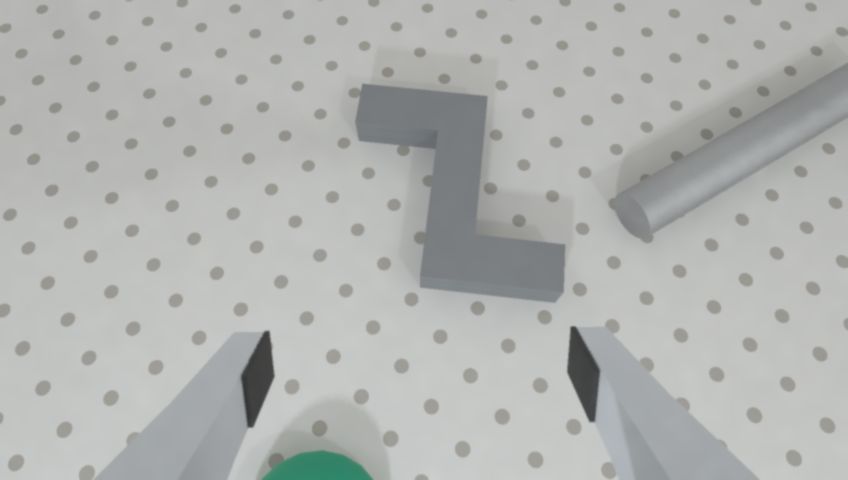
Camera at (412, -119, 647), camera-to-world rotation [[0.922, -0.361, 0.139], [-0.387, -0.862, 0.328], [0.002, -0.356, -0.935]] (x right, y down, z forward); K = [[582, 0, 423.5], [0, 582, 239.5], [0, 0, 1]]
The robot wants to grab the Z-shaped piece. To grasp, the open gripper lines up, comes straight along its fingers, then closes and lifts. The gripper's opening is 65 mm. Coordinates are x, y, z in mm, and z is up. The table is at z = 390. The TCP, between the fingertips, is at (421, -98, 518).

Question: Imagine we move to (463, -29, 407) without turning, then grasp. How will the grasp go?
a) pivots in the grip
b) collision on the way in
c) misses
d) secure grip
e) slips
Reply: d

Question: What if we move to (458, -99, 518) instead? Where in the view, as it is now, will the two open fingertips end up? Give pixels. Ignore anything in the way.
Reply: (431, 291) and (714, 287)

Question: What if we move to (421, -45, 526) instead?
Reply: (197, 139) and (470, 135)

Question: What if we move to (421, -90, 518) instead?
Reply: (262, 317) and (551, 313)

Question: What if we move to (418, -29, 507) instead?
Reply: (200, 132) and (435, 129)
